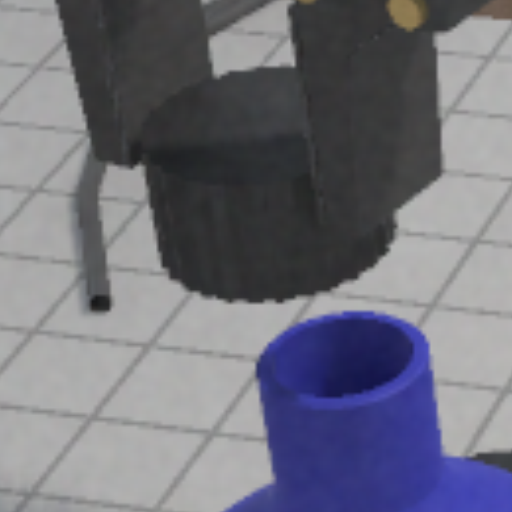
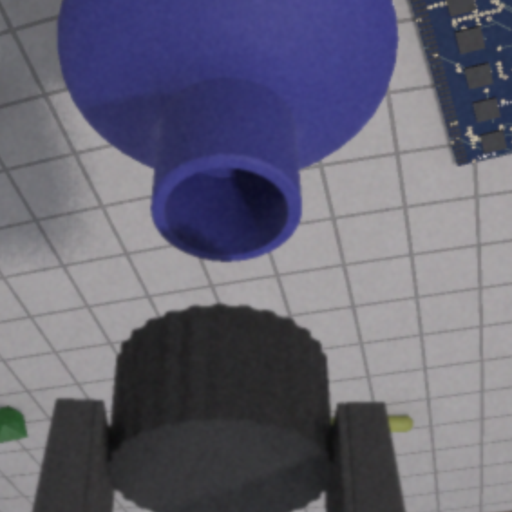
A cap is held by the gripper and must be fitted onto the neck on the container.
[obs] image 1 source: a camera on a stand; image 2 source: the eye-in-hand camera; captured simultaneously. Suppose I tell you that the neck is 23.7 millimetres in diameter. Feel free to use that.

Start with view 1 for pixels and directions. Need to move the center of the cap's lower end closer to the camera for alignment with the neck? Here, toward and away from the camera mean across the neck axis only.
No

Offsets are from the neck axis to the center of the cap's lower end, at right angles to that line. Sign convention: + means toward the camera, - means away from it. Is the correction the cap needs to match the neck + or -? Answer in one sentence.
The correction is -.

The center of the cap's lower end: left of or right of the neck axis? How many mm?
Left, 6.0 mm

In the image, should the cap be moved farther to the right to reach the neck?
Yes

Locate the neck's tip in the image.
(342, 356)

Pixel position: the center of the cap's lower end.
(278, 239)

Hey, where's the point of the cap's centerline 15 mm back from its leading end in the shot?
(263, 141)

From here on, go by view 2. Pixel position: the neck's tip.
(226, 213)

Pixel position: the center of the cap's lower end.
(221, 369)

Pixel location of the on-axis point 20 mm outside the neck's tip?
(225, 314)

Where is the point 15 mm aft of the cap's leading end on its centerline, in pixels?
(220, 460)

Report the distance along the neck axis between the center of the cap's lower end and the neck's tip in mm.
23.7 mm

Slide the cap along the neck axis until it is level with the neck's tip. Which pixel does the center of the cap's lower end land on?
(222, 249)

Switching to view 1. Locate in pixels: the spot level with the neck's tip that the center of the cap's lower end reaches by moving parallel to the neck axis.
(302, 386)
